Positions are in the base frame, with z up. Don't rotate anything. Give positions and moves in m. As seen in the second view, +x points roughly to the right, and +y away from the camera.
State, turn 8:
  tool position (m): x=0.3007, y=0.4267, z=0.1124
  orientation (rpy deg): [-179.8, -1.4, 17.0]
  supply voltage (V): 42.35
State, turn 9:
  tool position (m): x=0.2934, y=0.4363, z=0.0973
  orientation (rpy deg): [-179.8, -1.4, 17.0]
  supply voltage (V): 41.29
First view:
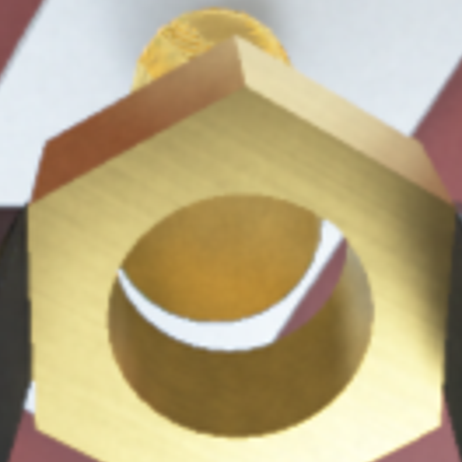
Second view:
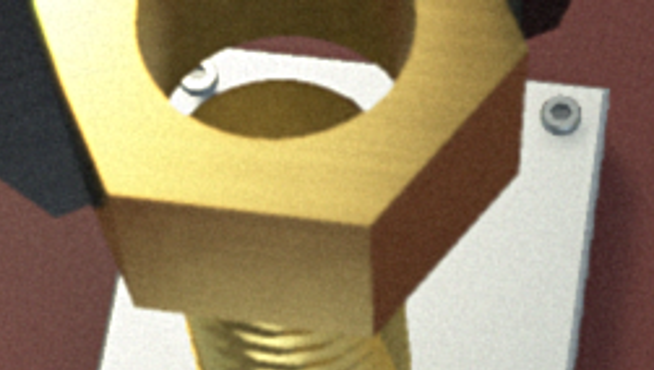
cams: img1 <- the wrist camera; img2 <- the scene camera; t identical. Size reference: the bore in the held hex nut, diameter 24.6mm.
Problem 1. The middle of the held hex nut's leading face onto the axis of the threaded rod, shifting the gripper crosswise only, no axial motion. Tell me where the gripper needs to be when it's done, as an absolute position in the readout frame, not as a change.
x=0.2919, y=0.4357, z=0.0973
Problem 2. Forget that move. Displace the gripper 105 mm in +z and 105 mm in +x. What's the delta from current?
x=0.1050, y=0.0000, z=0.1050
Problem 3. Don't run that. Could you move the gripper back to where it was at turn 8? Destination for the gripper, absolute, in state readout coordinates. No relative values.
x=0.3007, y=0.4267, z=0.1124
